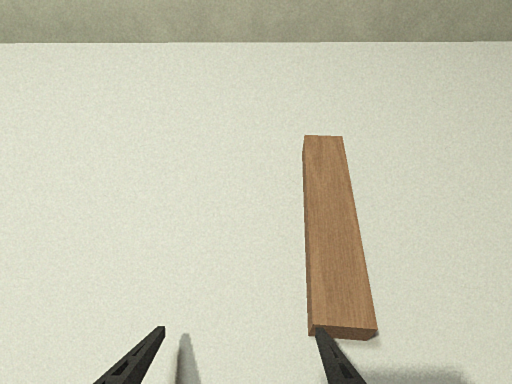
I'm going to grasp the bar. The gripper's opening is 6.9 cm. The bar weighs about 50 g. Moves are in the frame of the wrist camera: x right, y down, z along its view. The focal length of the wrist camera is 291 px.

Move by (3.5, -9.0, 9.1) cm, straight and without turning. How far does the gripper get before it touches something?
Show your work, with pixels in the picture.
Path of the gripper's tip: (239, 332) to (291, 159)
Height above the table: 2.0 cm to 1.1 cm
After 0.6 cm, a finger hits the bar at (324, 324).
Answer: About 0.6 cm

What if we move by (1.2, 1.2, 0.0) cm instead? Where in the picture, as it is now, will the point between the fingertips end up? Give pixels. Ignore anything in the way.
(265, 359)

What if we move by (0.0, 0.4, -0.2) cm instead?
(239, 344)

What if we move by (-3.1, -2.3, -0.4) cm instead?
(170, 284)

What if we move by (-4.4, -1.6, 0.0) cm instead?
(144, 297)

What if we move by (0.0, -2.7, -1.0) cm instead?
(238, 278)

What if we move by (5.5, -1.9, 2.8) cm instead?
(342, 274)
